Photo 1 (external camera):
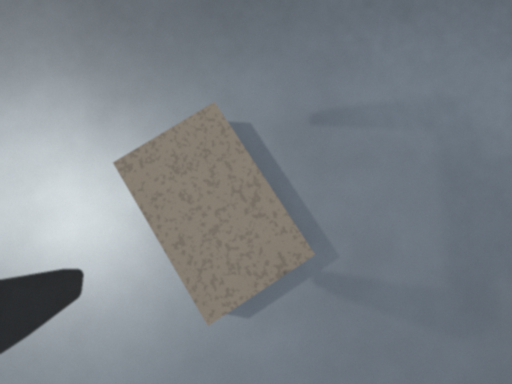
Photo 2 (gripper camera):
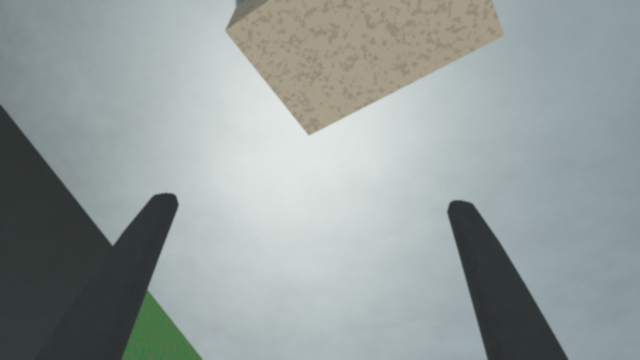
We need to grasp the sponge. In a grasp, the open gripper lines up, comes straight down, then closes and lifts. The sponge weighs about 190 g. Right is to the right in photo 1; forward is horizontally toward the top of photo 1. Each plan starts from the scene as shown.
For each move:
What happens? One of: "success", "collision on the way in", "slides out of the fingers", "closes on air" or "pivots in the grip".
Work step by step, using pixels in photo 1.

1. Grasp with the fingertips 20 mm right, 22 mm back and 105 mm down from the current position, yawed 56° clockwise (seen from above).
Open fingertips: (148, 252) and (272, 172)
Their height above the table: 16 mm
Way in: clear.
The fingers overlap it by 15 mm from their tips.
Width at the pads: 70 mm
Once gripped, the pads press on it head-on.
Weight: about 190 g
Center of mass: (215, 209), 0 mm horizontally from the middle of where it's gripped
The pads can hold that.
Answer: success

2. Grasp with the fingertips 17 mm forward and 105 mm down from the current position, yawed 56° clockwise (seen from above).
Open fingertips: (120, 189) and (241, 113)
Their height above the table: 16 mm
Way in: clear.
The fingers overlap it by 15 mm from their tips.
Width at the pads: 70 mm
Once gripped, the pads press on it head-on.
Weight: about 190 g
Center of mass: (215, 209), 44 mm horizontally from the middle of where it's gripped
The pads can hold that.
Answer: success

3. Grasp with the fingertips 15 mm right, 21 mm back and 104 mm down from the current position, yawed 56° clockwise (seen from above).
Open fingertips: (139, 251) and (265, 170)
Their height above the table: 17 mm
Way in: clear.
The fingers overlap it by 13 mm from their tips.
Width at the pads: 70 mm
Once gripped, the pads press on it head-on.
Weight: about 190 g
Center of mass: (215, 209), 4 mm horizontally from the middle of where it's gripped
The pads can hold that.
Answer: success
